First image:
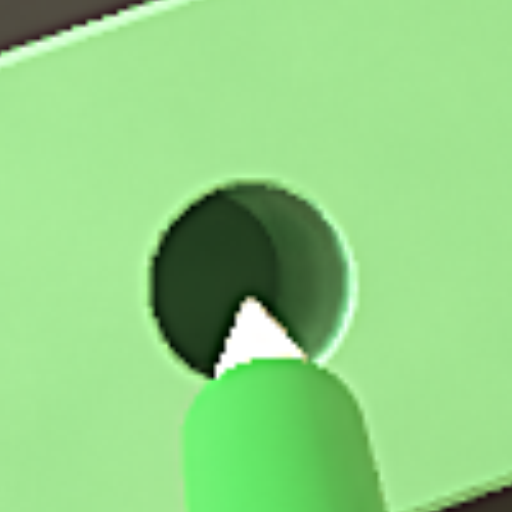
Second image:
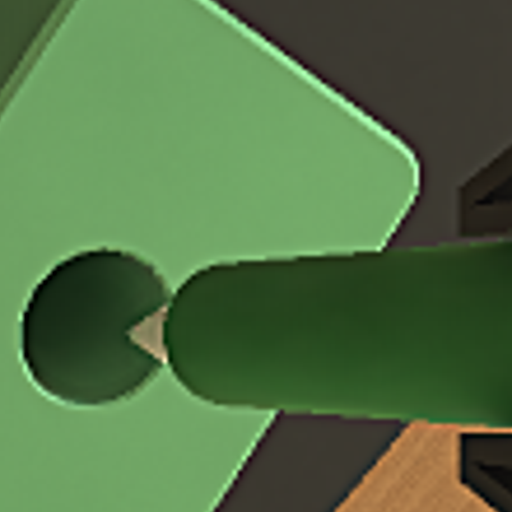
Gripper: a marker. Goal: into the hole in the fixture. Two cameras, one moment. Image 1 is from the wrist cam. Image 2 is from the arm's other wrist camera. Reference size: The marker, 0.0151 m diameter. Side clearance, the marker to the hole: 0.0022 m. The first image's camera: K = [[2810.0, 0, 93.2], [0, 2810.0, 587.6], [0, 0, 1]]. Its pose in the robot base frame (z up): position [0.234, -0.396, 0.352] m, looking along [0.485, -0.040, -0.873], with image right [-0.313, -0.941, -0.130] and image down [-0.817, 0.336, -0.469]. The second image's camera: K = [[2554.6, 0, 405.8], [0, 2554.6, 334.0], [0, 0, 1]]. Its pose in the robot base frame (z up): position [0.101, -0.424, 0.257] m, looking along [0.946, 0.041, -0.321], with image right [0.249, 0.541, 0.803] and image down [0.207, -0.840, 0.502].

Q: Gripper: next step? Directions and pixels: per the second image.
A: Swing the marker's rear end 5 deg right and 17 deg toward the bottom of the picture, pivoting on its leading end. Shift the marker 2.3 mm toward the bottom of the picture. Then slide it straight in.
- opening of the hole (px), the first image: [251, 286]
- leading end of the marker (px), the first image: [251, 308]
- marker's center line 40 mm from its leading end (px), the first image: [277, 467]
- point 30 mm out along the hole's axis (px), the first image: [301, 294]
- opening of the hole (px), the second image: [98, 329]
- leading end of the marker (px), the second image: [135, 334]
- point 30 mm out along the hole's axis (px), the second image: [201, 401]
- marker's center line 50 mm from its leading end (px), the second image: [281, 334]
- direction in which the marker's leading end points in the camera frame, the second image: [-0.39, 0.00, 0.92]
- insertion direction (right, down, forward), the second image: [-0.48, -0.27, 0.83]
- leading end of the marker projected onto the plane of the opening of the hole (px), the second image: [100, 310]
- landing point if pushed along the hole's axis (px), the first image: [235, 304]
